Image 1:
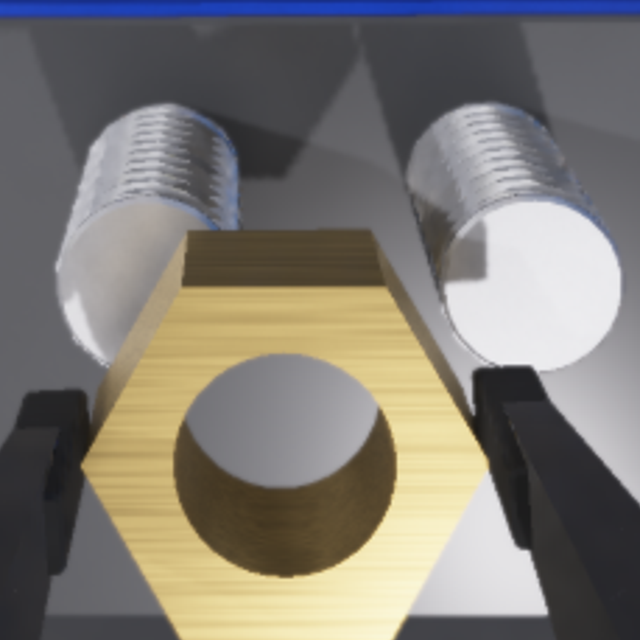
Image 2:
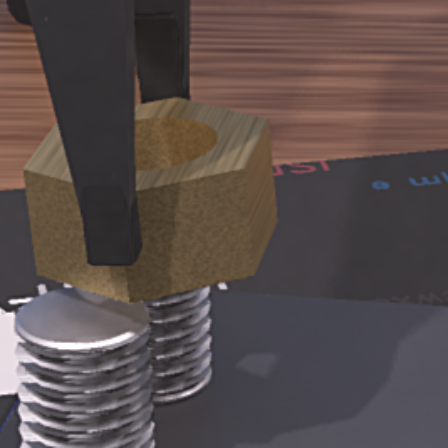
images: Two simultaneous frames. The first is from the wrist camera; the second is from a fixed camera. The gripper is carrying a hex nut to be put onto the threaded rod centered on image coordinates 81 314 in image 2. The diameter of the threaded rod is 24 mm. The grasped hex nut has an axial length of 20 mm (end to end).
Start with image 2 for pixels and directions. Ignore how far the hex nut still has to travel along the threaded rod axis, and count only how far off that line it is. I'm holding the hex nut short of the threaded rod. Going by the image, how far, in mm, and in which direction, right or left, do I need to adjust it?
13.9 mm, left

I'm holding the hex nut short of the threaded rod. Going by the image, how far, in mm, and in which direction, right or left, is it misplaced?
13.9 mm, right

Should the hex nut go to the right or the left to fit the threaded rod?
It should go to the left.

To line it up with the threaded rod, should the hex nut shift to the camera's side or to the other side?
the camera's side

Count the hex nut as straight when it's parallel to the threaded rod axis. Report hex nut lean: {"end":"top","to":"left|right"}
{"end":"top","to":"left"}
